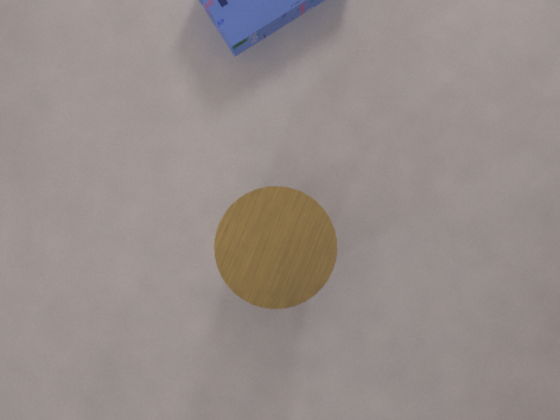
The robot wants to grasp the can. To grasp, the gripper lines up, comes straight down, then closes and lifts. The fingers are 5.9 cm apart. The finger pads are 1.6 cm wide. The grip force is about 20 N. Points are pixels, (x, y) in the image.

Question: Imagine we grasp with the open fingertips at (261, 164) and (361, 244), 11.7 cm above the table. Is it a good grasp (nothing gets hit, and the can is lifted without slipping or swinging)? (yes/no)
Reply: no
